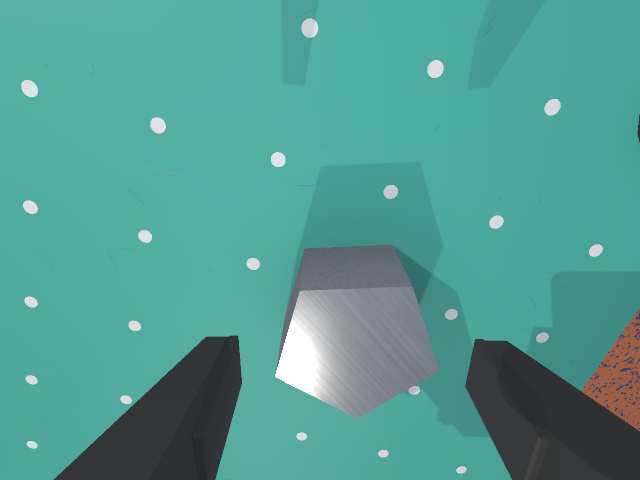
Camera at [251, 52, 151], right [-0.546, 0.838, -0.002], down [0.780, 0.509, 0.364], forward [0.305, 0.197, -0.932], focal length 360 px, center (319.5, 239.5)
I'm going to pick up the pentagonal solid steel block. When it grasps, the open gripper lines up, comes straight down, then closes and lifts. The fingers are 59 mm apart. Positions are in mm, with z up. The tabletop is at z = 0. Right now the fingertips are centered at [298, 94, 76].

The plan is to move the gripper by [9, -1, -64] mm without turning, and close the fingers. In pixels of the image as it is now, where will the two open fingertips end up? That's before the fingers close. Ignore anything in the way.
[259, 272] and [395, 274]

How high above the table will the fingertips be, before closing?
12 mm

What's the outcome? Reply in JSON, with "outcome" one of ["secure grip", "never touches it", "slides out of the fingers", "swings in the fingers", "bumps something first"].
{"outcome": "bumps something first"}
